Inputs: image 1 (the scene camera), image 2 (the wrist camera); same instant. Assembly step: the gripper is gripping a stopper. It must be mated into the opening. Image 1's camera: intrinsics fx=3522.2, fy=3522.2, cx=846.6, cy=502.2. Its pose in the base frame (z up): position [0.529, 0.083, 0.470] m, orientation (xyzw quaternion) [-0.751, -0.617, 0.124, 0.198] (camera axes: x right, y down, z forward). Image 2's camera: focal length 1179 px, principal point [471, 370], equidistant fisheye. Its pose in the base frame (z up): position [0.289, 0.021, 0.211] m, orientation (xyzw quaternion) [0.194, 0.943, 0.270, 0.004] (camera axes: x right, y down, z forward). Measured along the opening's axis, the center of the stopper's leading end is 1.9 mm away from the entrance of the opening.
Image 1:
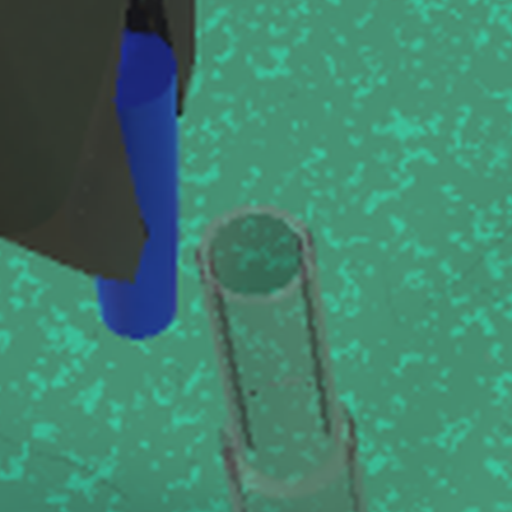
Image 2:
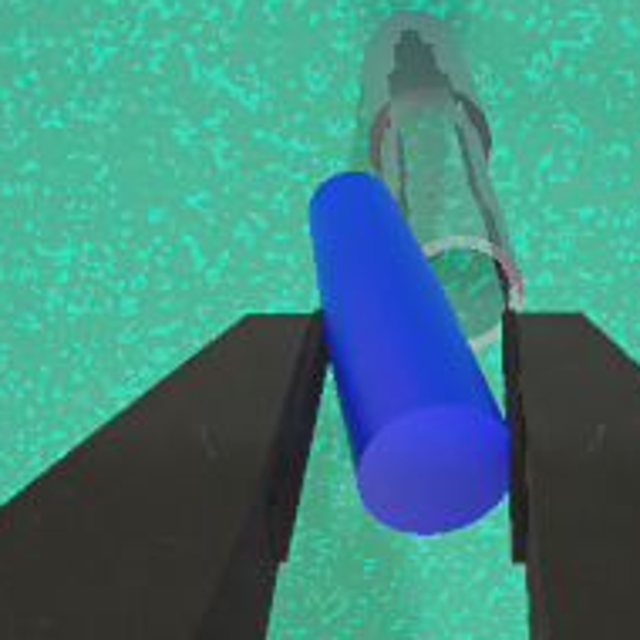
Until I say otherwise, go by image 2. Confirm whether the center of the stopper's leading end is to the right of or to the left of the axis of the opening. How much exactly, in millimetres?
10 mm left
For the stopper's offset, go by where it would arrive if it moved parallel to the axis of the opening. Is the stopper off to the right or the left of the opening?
It's off to the left.
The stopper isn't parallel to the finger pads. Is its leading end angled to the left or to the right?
left
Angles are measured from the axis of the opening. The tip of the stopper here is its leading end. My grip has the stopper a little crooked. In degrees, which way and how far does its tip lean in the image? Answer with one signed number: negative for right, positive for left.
7.4°
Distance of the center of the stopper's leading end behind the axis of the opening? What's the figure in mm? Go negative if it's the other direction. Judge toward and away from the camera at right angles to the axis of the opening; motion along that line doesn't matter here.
-12
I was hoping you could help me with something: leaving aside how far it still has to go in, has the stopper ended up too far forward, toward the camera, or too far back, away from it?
forward
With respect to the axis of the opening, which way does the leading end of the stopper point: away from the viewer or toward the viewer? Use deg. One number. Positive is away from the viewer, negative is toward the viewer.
-3.1
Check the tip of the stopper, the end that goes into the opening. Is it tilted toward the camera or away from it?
Toward the camera
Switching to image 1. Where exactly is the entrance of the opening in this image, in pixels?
[255, 254]
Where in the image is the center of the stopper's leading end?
[138, 308]
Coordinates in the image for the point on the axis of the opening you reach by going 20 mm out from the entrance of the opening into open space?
[240, 167]
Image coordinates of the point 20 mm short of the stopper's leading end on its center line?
[131, 205]
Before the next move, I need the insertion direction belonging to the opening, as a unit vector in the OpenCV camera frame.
[-0.06, 0.45, 0.89]
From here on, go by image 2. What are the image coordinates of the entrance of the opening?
[458, 295]
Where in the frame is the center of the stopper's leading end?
[351, 210]
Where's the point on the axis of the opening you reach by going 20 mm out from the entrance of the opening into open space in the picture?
[476, 391]
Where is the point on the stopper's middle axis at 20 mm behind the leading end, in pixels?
[382, 305]
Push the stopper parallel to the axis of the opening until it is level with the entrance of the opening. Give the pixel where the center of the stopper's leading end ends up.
[351, 203]
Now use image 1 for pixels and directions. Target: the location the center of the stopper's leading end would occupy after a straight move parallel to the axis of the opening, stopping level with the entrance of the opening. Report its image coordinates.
[140, 316]
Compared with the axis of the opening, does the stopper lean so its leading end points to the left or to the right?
left
